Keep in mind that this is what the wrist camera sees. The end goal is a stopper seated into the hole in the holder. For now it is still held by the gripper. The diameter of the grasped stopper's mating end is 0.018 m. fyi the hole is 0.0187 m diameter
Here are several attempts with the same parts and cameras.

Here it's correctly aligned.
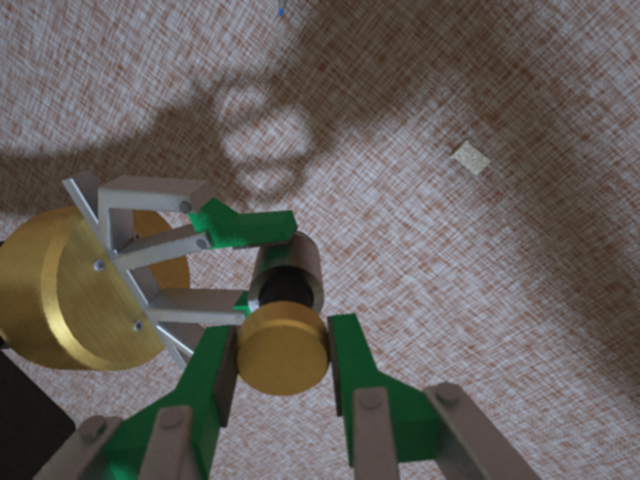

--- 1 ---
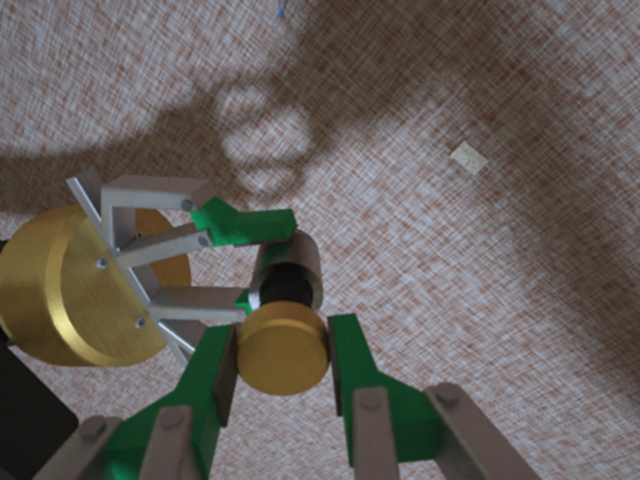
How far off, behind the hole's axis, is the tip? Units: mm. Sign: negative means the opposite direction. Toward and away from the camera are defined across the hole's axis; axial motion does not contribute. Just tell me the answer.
0
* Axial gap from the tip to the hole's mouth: 6 mm

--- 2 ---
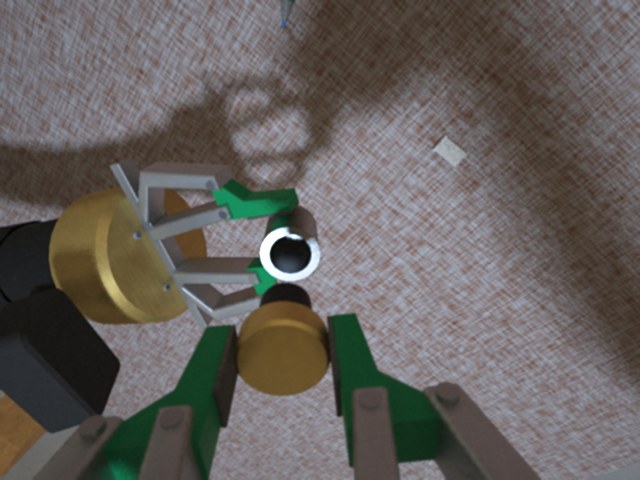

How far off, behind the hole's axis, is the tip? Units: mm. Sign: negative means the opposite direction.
-2
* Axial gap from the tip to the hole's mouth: 42 mm

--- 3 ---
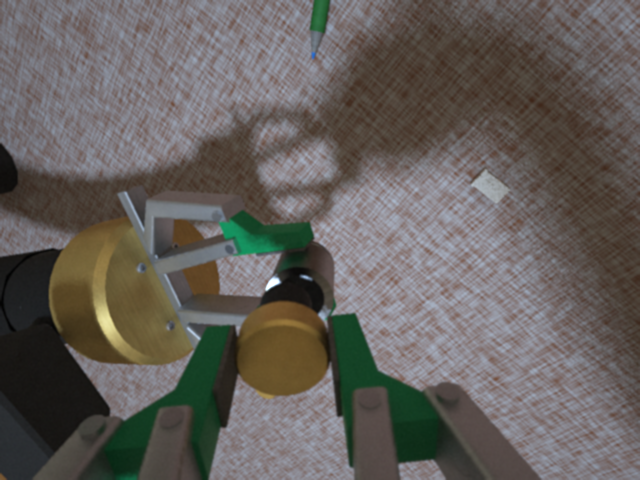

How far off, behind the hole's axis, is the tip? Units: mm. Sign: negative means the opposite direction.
-5
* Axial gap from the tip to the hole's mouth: 16 mm

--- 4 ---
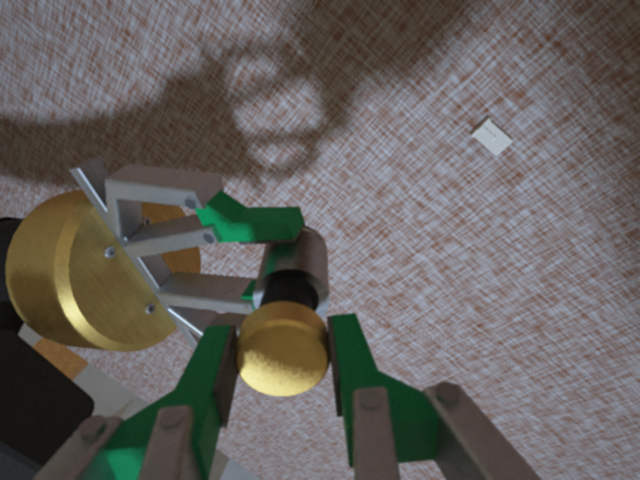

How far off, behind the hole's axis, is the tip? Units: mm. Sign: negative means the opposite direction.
-1
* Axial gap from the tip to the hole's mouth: 3 mm

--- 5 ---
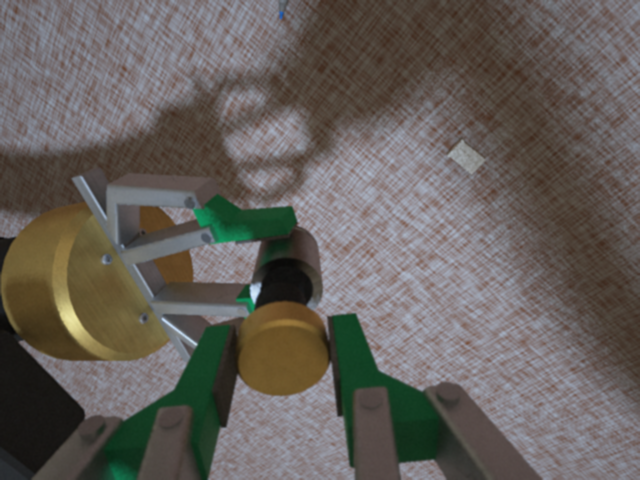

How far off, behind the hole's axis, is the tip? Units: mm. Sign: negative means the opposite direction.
-1
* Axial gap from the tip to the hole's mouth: 10 mm

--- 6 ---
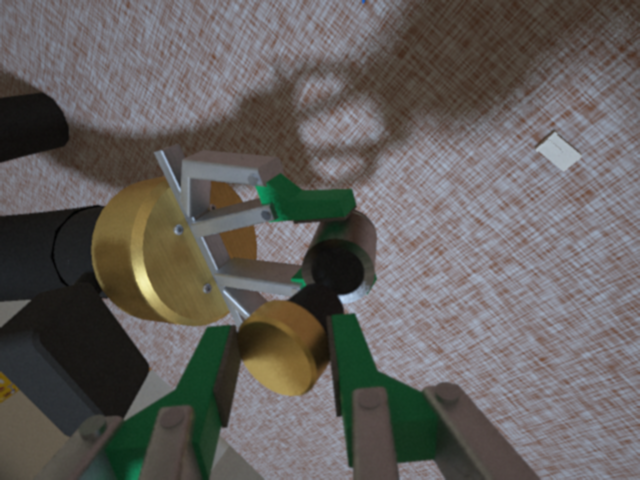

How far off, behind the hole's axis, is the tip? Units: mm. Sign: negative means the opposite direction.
6
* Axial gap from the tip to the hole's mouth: 14 mm

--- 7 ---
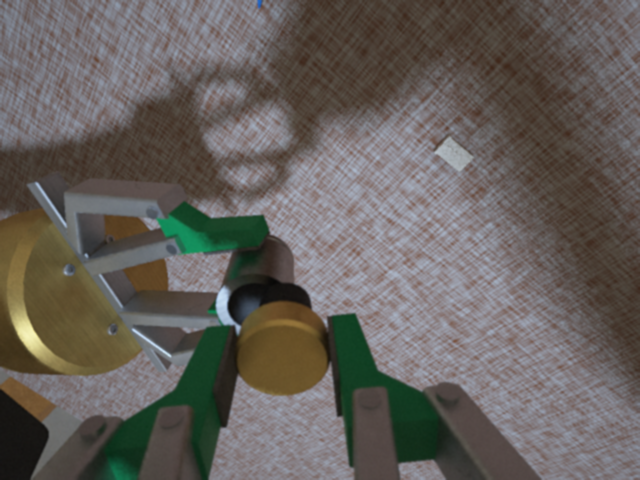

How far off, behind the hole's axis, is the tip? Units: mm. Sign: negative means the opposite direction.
-3
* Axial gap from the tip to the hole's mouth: 1 mm
